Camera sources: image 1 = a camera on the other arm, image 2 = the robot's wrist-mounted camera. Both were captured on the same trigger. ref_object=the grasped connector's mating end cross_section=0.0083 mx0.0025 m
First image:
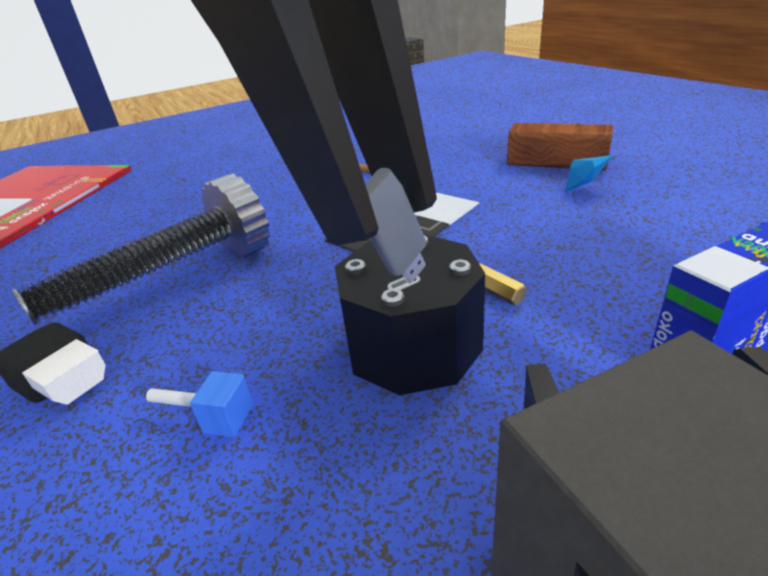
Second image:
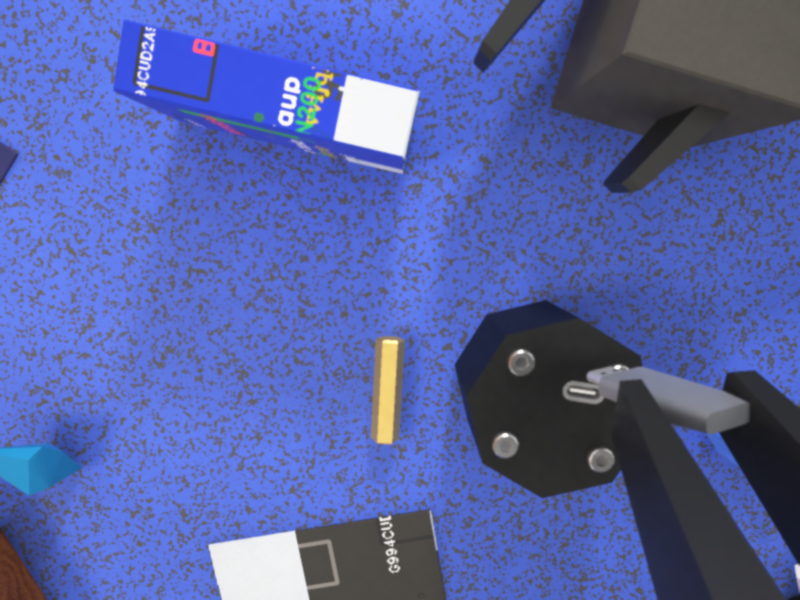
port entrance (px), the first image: (404, 282)
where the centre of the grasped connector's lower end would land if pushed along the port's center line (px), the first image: (417, 292)
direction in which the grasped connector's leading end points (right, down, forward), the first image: [0.36, 0.61, 0.71]
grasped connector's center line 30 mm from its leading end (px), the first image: (378, 196)
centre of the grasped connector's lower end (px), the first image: (415, 273)
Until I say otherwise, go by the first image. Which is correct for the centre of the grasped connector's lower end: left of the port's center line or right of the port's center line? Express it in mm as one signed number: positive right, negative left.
3.7
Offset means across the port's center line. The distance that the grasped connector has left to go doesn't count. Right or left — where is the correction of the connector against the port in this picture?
Left
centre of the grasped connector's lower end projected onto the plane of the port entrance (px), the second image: (589, 366)
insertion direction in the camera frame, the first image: [0.09, 0.83, 0.56]
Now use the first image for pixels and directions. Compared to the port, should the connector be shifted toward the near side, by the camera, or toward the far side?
Toward the far side, 6.1 mm.
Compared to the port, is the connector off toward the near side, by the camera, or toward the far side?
Toward the near side, 6.1 mm.
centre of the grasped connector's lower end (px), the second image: (599, 373)
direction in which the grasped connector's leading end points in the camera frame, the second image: [-0.37, -0.12, 0.92]
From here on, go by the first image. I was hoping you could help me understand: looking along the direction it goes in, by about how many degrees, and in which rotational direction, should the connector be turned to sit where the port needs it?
15° clockwise
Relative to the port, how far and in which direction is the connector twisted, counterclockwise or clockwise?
It's twisted 15° counterclockwise.
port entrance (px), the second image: (583, 392)
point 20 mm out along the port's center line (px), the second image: (614, 420)
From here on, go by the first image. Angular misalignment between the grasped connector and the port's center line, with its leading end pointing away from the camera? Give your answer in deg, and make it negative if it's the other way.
15
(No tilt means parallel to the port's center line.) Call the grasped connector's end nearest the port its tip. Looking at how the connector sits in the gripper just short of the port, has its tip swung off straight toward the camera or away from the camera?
Its tip has swung 15° away from the camera.
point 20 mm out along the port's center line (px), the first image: (399, 224)
